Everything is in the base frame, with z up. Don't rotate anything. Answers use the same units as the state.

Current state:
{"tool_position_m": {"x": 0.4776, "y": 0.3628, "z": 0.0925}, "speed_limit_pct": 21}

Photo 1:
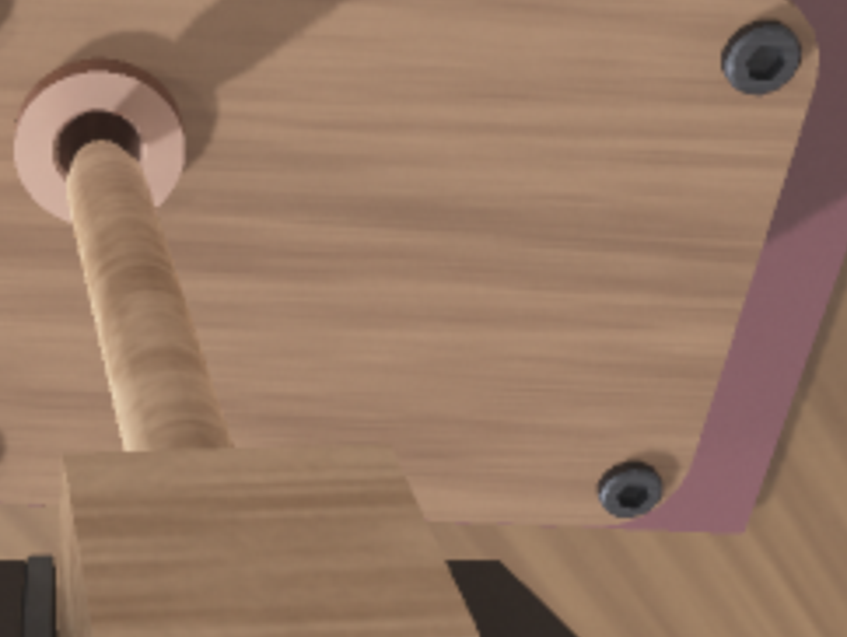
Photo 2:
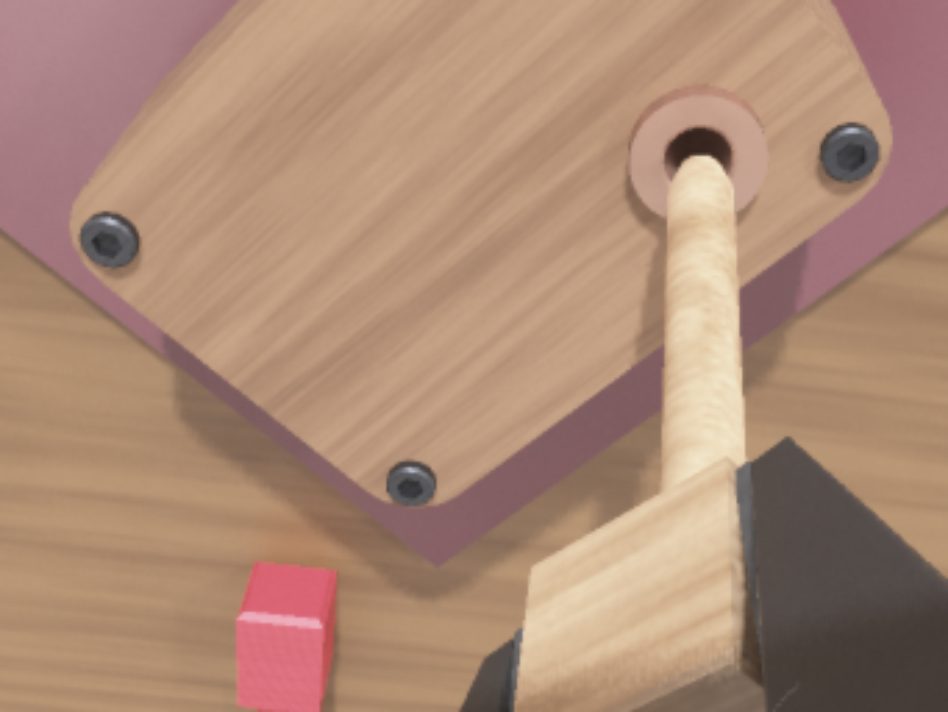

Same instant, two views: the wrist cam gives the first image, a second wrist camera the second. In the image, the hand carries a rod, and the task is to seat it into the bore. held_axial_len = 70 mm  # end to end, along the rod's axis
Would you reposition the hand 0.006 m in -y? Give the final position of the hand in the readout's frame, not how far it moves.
{"x": 0.4776, "y": 0.3568, "z": 0.0925}
